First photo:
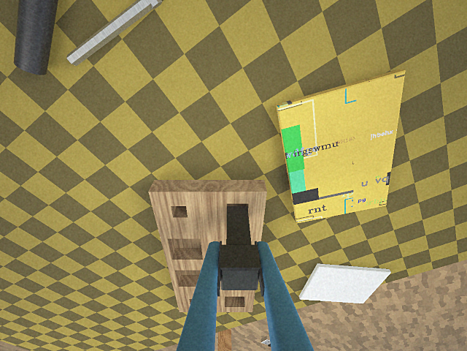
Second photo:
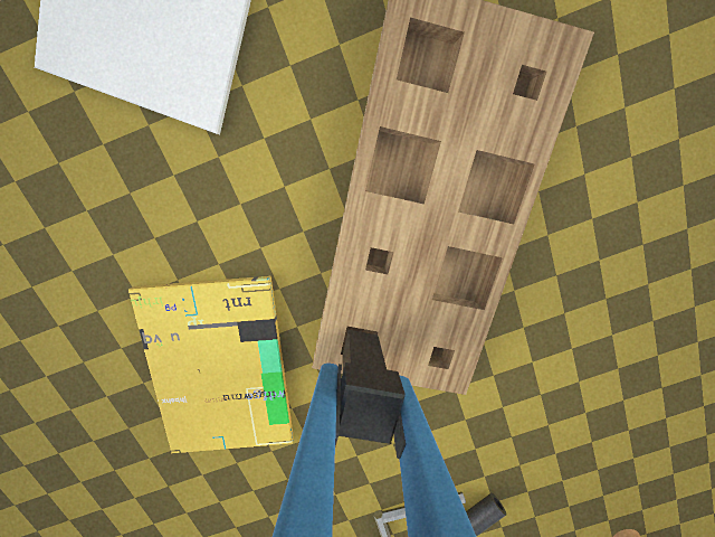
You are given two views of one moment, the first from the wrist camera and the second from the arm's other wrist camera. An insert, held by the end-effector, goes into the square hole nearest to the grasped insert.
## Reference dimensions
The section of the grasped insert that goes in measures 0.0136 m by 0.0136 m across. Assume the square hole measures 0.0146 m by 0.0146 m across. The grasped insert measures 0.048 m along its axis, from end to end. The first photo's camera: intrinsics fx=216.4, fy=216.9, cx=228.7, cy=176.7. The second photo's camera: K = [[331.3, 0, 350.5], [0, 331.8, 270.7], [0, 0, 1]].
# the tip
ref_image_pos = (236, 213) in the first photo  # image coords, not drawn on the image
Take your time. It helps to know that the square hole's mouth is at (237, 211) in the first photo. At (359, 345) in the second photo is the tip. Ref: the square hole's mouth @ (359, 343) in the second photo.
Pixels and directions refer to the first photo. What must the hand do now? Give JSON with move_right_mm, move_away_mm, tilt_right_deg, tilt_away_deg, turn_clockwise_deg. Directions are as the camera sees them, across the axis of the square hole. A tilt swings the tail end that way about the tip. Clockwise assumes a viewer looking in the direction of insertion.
{"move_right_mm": 0.3, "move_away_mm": 0.2, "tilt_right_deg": 0, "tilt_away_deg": -1, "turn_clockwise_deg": 0}
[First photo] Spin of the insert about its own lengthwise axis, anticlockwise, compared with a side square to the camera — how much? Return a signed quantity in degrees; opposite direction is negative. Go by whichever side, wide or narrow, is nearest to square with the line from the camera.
-3
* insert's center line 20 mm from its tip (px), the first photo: (237, 236)
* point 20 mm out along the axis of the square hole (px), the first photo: (238, 234)
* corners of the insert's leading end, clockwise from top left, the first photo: (227, 206), (246, 206), (245, 219), (227, 219)
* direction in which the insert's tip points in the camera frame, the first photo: [0.00, -0.56, 0.83]
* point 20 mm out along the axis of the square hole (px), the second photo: (362, 367)
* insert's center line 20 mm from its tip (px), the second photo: (363, 369)
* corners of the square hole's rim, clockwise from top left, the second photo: (347, 325), (378, 331), (371, 359), (340, 354)
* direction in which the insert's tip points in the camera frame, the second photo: [-0.04, -0.26, 0.97]
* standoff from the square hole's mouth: 1.3 mm
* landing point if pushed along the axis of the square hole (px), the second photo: (359, 343)
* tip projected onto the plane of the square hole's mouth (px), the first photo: (236, 211)
